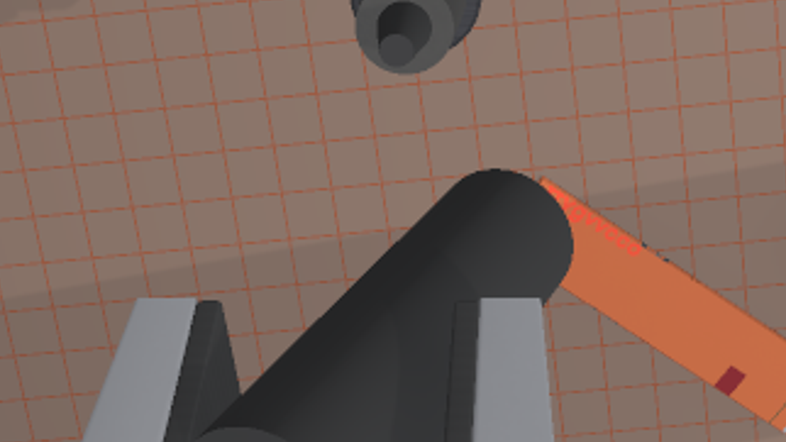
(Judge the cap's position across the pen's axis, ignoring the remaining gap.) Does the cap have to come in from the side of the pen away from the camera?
Yes
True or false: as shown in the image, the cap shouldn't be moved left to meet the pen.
False
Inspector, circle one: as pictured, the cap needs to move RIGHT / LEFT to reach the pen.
Left
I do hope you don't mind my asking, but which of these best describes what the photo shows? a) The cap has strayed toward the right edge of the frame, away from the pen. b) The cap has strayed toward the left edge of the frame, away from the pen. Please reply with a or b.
a
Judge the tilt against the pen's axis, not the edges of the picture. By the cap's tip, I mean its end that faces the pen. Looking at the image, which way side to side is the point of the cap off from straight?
Right
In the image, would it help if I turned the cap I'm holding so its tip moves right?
No
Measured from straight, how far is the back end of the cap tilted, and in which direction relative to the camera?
5°, away from the camera
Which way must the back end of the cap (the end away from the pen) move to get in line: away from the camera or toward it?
Toward it
